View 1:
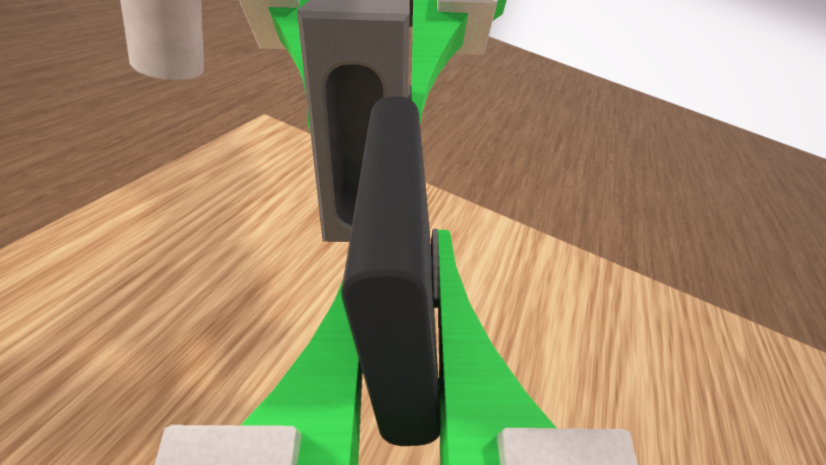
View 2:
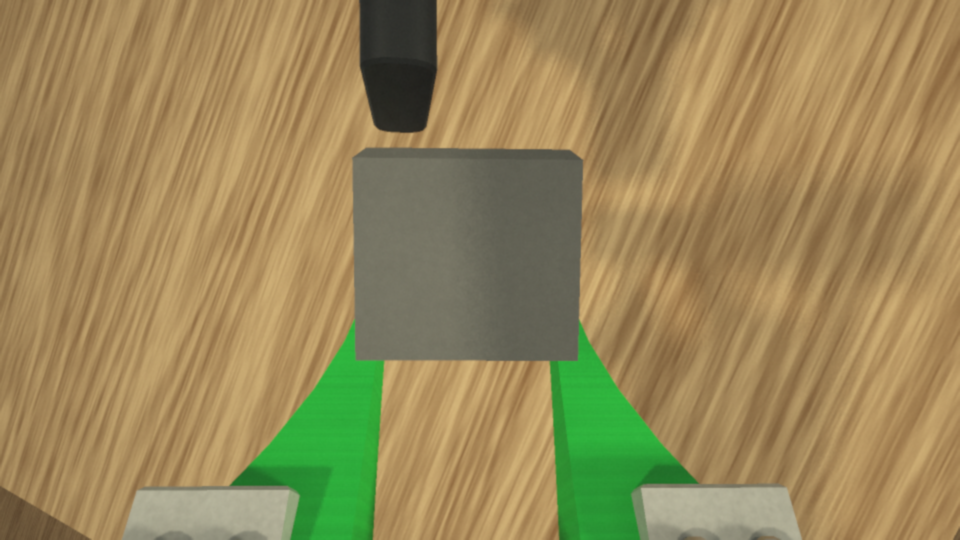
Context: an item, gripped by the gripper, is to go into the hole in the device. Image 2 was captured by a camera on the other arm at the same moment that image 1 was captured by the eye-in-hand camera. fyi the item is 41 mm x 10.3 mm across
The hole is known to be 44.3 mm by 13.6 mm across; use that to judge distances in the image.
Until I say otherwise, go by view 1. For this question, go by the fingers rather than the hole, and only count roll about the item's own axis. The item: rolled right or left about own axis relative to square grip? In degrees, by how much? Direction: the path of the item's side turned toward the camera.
7° left

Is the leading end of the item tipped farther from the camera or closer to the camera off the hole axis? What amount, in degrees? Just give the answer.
3° closer

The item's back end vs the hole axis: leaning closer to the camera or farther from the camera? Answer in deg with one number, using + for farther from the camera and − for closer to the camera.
3

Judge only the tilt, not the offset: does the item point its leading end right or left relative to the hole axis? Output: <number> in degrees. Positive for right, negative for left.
-1

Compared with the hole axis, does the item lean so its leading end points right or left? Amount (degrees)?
1° left

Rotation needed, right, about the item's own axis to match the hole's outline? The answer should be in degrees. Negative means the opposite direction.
7

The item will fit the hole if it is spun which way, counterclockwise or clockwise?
clockwise

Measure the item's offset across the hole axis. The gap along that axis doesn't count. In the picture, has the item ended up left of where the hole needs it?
No

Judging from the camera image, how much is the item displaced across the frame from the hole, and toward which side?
11.9 mm toward the right
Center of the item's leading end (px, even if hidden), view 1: (403, 180)
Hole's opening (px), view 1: (357, 155)
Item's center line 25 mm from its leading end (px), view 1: (401, 249)
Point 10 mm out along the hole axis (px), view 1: (352, 174)
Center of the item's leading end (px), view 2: (399, 106)
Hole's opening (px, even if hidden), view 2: (471, 174)
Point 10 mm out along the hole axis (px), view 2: (471, 113)
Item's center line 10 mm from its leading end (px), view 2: (399, 44)
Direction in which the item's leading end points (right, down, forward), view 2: [0.00, 1.00, 0.04]
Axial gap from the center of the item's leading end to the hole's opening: 11.1 mm
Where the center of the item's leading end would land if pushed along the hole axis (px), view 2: (400, 174)
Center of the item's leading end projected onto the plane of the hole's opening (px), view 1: (404, 159)

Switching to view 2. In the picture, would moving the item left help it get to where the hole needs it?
No
